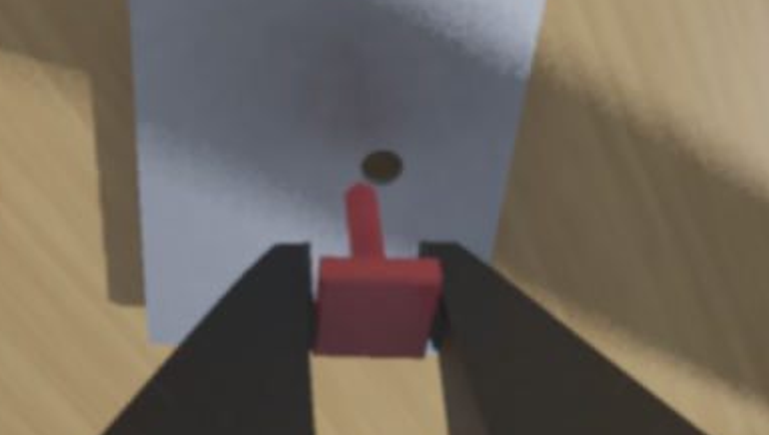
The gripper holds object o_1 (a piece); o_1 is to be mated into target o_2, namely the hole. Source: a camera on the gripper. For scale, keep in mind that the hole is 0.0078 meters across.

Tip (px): (359, 184)
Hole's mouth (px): (381, 167)
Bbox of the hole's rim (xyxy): [360, 150, 403, 185]
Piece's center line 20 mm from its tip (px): (368, 264)
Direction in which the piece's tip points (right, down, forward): [0.00, -0.61, 0.79]
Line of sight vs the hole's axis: 35°
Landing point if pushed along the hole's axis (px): (357, 168)
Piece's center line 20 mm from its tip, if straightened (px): (366, 257)
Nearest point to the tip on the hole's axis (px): (384, 183)

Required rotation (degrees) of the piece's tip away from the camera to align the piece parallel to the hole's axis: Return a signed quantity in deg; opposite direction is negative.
5

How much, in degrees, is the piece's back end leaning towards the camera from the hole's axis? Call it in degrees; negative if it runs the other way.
-5

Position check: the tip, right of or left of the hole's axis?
Left

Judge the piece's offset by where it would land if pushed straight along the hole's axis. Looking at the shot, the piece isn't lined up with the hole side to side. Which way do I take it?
Right

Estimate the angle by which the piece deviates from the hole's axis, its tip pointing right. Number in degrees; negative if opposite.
0
